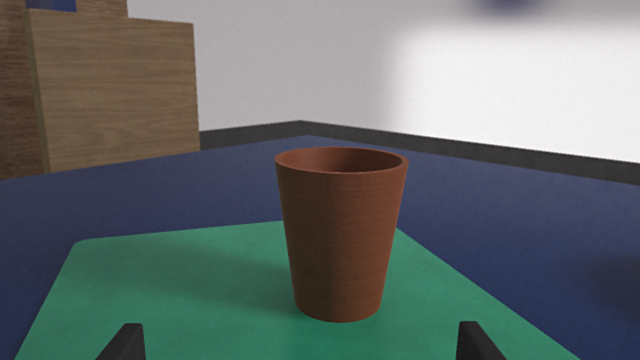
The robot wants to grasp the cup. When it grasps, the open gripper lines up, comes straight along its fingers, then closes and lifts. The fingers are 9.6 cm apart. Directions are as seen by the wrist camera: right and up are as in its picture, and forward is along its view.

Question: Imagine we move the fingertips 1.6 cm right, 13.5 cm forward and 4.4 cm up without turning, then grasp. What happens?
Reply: It's held firmly, and lifts cleanly.
